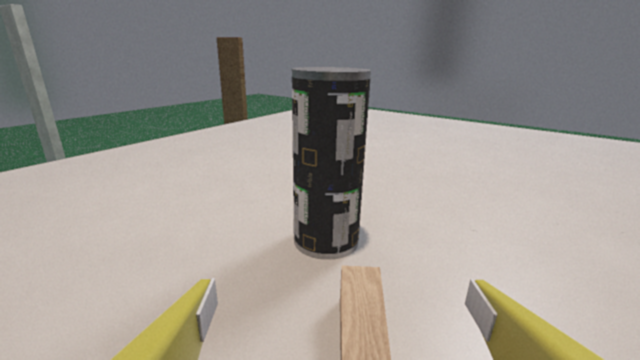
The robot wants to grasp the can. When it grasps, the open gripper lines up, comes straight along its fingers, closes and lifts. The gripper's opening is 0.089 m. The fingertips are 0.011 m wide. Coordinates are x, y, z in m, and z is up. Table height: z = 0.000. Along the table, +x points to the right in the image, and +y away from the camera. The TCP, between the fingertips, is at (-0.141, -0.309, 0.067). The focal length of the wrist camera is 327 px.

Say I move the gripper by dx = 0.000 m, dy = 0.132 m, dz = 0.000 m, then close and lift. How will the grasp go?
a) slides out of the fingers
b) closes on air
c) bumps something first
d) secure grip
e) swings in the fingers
d

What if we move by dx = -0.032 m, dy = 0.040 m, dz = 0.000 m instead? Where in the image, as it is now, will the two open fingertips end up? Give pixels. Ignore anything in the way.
(172, 230) and (364, 231)

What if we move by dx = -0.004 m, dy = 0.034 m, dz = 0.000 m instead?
(229, 238) and (426, 239)

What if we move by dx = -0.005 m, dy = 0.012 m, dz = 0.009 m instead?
(210, 248) and (444, 250)

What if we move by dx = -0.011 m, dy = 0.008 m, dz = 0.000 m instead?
(192, 275) and (428, 276)

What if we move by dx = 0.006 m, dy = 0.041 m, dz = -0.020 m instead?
(258, 265) and (437, 266)
